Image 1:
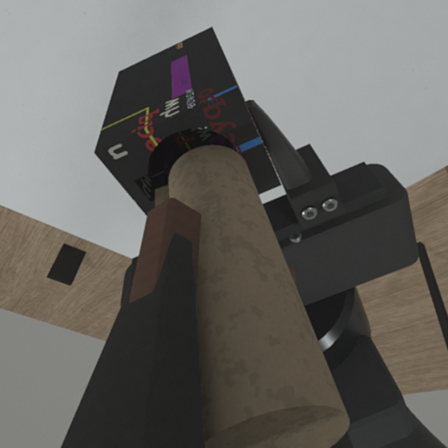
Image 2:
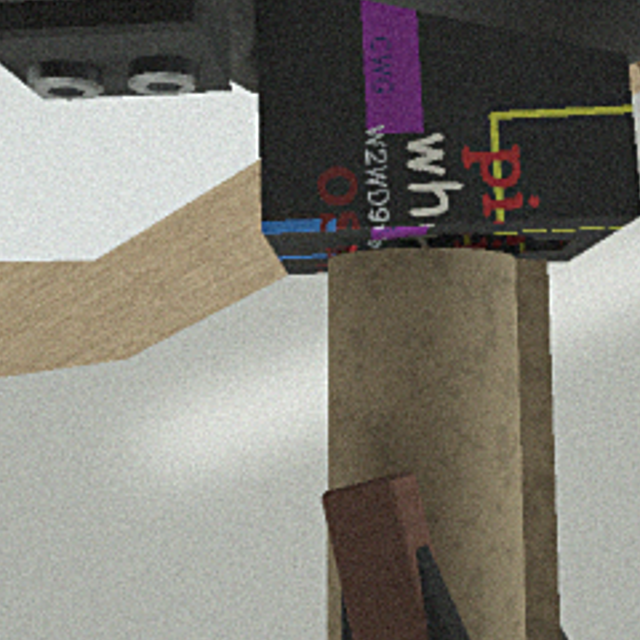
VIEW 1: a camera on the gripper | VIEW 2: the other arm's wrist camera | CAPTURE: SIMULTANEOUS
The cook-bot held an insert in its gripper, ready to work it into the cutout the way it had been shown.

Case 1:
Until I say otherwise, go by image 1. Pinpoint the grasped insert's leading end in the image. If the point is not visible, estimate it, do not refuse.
x=209, y=179
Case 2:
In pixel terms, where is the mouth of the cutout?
x=194, y=168
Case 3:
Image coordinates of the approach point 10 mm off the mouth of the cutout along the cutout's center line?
x=197, y=191
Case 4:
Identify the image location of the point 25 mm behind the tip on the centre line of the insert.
x=224, y=246
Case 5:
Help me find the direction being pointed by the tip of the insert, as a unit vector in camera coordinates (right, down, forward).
[-0.19, -0.52, 0.83]
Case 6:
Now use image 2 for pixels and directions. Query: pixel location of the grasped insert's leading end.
x=421, y=261
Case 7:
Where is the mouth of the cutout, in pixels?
x=436, y=251
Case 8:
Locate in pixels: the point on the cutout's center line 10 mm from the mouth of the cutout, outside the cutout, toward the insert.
x=441, y=329
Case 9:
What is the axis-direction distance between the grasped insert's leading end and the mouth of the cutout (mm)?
1.8 mm
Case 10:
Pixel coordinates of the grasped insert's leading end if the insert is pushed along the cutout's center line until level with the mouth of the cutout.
x=420, y=246
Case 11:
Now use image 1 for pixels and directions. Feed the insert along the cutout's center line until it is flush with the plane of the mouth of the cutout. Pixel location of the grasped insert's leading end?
x=208, y=175
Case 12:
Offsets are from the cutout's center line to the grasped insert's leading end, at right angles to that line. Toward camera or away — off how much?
3.2 mm away from the camera.
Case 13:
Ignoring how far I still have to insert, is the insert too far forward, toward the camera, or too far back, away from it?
It's too far back.
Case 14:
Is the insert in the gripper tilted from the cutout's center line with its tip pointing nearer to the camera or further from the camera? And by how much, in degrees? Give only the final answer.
further, 1°
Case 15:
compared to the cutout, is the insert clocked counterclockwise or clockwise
clockwise
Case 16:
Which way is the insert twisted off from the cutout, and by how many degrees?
Clockwise, 7°
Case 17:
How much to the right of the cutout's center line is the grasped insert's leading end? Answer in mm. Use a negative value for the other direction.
3.6
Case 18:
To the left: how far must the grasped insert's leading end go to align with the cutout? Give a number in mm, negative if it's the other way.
3.6
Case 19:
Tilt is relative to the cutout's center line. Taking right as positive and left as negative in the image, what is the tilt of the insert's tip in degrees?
-2°
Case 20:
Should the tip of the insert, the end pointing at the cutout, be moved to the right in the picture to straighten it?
Yes
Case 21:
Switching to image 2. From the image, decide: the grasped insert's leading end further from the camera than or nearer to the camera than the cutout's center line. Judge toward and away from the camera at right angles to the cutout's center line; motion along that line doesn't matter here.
nearer
